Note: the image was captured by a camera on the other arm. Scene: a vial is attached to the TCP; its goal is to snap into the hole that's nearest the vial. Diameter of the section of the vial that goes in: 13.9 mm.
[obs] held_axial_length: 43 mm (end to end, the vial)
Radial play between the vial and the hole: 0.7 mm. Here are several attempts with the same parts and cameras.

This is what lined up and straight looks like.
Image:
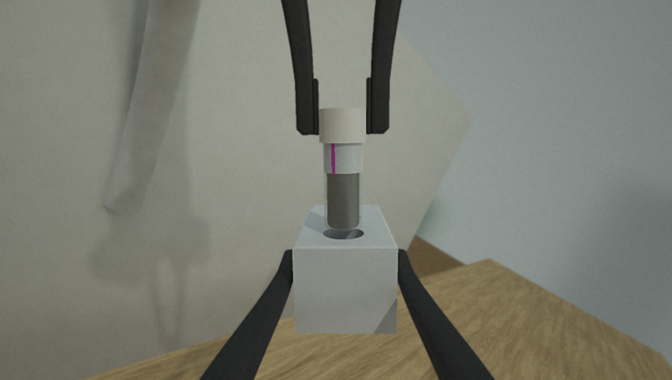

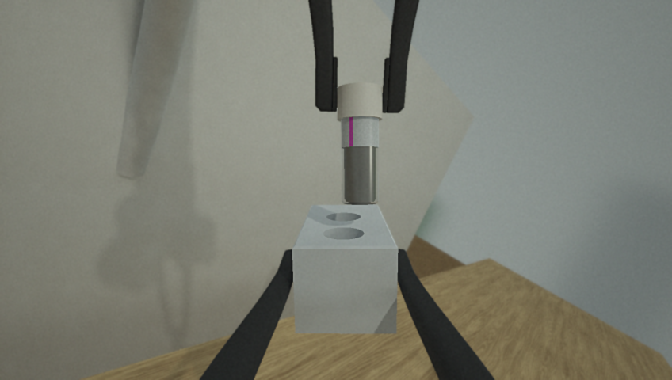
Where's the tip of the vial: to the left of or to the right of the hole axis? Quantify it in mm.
Right, 6.2 mm
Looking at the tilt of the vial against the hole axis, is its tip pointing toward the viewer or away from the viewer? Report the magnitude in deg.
Toward, 7 degrees

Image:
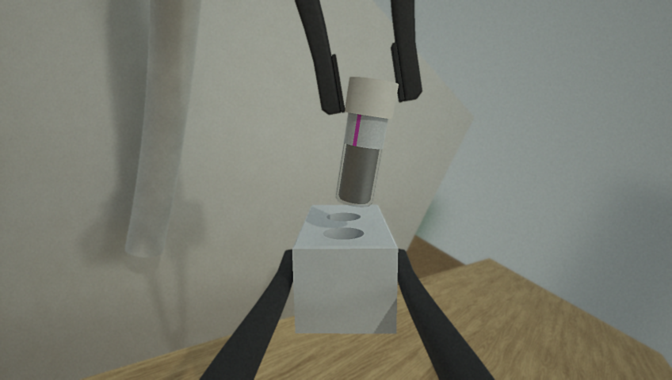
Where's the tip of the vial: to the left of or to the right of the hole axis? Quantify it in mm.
Right, 3.8 mm
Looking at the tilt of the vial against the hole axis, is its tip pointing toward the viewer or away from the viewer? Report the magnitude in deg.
Away, 4 degrees

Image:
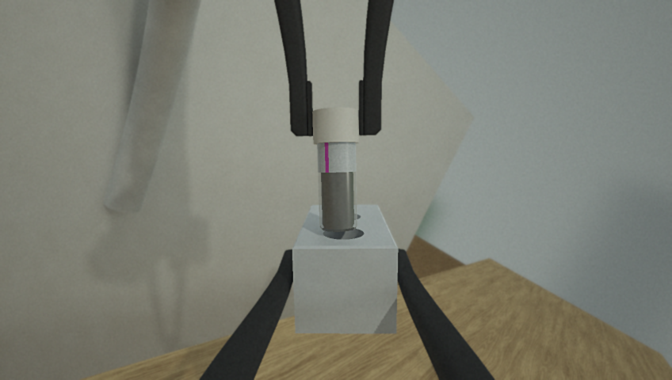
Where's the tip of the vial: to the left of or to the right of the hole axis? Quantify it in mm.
Left, 1.9 mm
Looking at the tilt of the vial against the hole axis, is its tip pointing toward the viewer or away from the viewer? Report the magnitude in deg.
Toward, 6 degrees

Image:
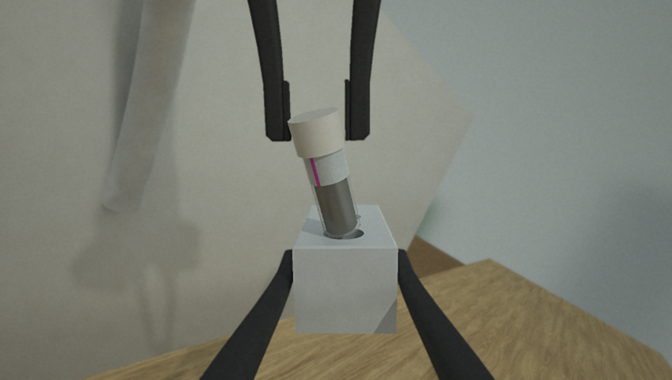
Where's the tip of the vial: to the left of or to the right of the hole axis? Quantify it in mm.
Left, 0.3 mm
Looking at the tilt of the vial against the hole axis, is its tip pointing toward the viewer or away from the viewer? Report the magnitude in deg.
Away, 14 degrees

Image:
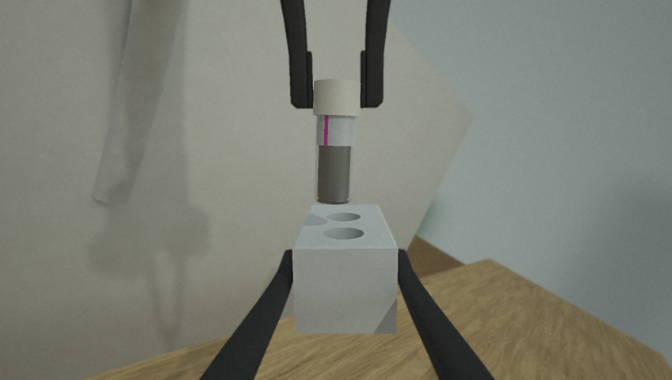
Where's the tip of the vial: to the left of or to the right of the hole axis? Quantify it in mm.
Left, 3.9 mm
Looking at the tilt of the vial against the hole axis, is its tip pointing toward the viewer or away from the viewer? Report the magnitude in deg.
0 degrees

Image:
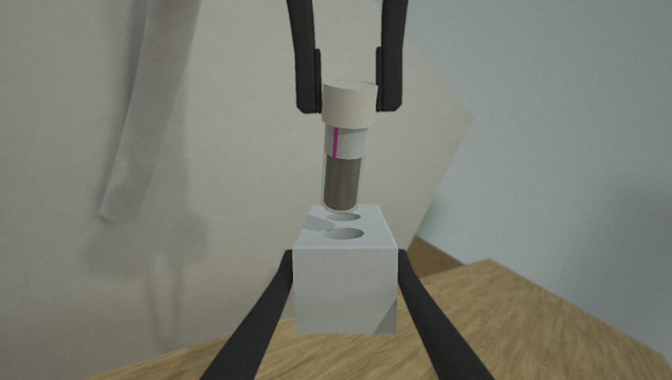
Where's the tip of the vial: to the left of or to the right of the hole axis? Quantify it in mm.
Left, 1.4 mm
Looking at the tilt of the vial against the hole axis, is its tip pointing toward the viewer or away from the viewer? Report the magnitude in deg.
Away, 18 degrees

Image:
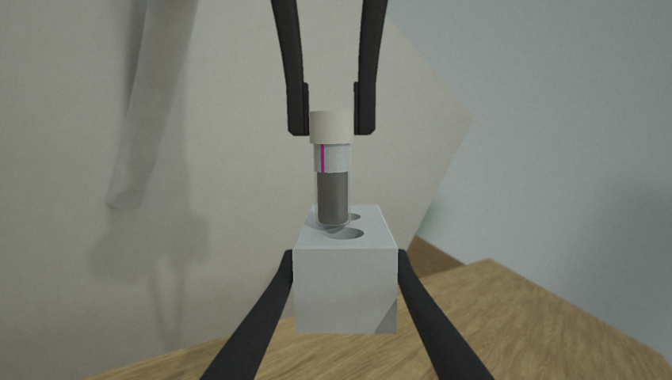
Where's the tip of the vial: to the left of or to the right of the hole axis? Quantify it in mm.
Left, 3.9 mm
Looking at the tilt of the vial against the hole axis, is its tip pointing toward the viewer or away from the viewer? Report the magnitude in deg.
Away, 1 degree
